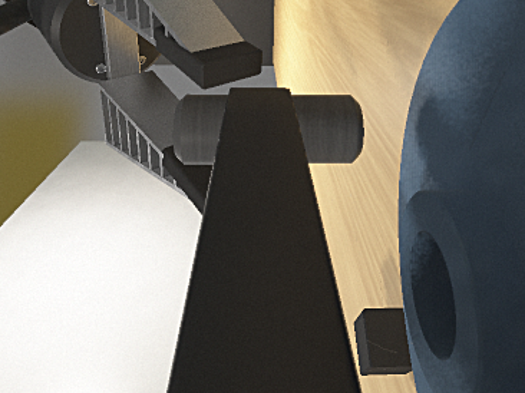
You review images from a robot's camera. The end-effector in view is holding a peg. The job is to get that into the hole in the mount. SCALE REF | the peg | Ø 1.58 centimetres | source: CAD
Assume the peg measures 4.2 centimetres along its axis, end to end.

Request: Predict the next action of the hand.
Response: Move the peg 29 mm toward the bottom of the picture and 30 mm toward the viewer. Then slide it straight in.

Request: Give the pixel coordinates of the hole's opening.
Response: (430, 291)

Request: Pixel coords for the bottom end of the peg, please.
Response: (357, 128)

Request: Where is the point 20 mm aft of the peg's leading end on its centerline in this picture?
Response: (272, 128)

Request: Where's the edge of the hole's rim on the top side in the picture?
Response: (424, 230)

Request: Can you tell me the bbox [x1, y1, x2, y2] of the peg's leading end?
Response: [351, 102, 364, 155]

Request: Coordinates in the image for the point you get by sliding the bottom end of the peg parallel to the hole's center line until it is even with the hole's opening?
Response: (368, 128)

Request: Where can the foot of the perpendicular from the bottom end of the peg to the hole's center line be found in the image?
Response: (413, 292)
